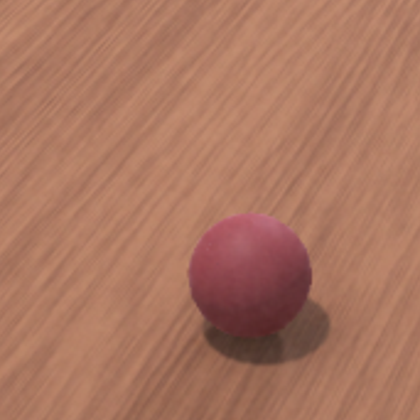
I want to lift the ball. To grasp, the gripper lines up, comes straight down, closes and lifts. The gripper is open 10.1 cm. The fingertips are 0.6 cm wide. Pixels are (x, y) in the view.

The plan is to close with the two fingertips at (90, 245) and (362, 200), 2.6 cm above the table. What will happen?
The fingers miss it, and close on air.
